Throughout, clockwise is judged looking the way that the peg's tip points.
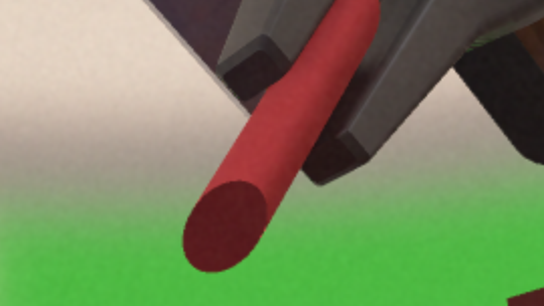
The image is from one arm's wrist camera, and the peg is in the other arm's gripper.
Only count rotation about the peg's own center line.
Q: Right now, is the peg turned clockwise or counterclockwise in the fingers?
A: Clockwise
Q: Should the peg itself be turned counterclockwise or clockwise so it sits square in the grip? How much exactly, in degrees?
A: Counterclockwise, 19°
